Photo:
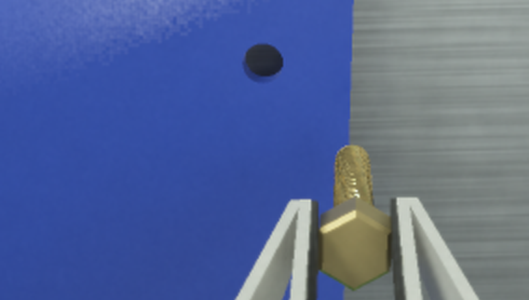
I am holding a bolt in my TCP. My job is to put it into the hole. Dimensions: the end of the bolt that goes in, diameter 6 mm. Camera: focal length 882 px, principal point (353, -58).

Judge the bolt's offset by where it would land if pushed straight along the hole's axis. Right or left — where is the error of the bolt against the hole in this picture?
Right
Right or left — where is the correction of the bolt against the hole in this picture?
Left
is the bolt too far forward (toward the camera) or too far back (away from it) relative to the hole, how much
too far back, 10 mm
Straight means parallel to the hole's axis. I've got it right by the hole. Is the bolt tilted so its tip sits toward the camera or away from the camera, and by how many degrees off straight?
Tip away from the camera, 3°
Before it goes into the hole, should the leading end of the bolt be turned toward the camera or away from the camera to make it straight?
toward
